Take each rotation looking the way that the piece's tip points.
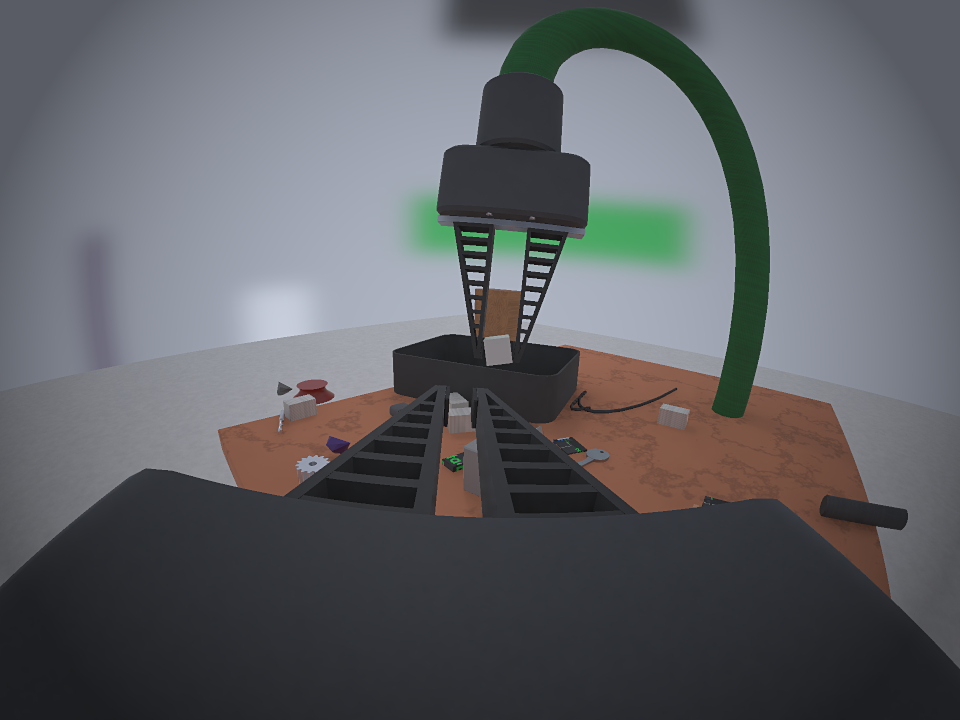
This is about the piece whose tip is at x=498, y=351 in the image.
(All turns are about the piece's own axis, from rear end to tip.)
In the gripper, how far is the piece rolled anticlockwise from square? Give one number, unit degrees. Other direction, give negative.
-13
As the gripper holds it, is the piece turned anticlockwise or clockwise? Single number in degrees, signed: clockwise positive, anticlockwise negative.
13
